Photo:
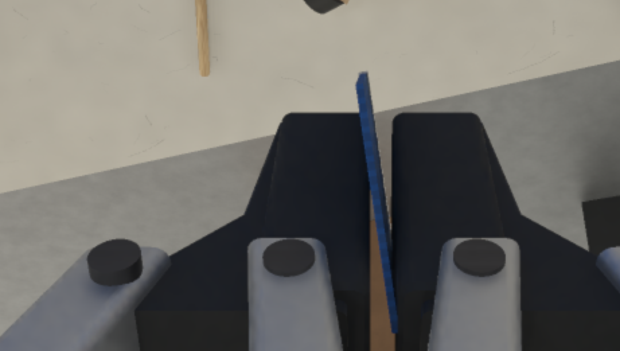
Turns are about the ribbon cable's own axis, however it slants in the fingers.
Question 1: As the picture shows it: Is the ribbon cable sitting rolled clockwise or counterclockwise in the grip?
counterclockwise
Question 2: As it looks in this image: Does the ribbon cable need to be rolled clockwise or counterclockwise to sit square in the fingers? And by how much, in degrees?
8° clockwise
